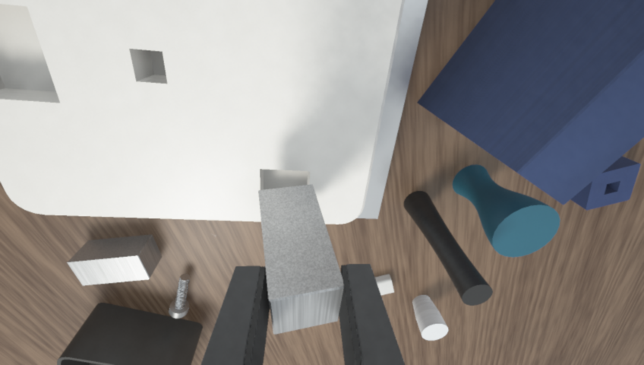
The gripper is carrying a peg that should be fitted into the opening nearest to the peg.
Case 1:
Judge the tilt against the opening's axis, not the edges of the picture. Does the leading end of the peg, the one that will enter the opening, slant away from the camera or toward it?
toward
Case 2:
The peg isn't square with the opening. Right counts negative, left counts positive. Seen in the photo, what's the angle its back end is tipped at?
-11°
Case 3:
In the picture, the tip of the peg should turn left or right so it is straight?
right
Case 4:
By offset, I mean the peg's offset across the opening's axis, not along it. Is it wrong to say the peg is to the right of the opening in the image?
No
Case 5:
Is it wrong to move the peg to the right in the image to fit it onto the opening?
Yes
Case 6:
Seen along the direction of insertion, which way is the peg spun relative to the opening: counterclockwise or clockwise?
It's spun counterclockwise.
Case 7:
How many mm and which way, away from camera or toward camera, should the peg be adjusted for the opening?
1.2 mm away from the camera.
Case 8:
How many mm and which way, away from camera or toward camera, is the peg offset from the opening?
1.2 mm toward the camera.
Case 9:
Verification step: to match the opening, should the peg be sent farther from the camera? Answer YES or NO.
YES
